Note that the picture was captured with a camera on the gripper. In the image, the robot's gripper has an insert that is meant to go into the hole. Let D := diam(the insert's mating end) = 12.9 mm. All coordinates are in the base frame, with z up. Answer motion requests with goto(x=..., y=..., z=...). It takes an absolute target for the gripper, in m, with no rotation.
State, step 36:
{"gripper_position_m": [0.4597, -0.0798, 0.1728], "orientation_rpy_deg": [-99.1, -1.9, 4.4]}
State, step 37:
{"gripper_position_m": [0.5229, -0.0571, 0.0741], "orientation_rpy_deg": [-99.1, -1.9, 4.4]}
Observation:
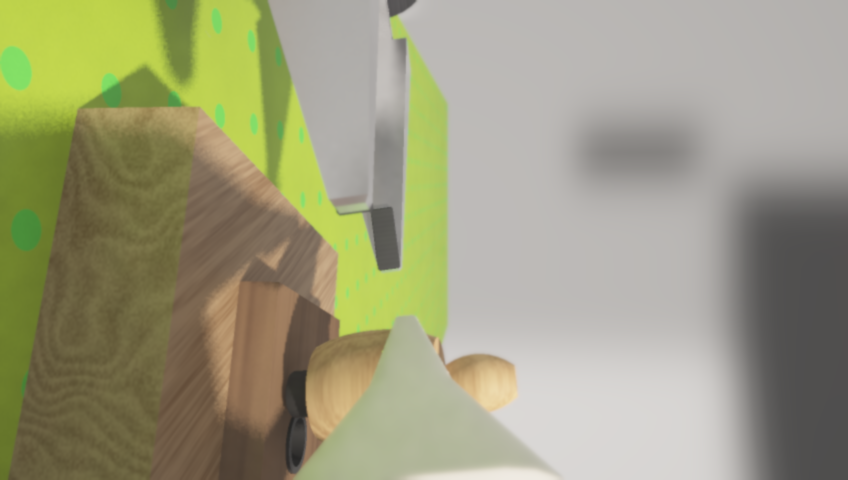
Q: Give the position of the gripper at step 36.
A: [0.4597, -0.0798, 0.1728]
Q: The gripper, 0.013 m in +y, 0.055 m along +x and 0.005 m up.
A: goto(x=0.5779, y=-0.0441, z=0.0791)
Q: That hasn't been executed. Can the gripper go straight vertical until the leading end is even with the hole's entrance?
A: goto(x=0.5229, y=-0.0571, z=0.0730)
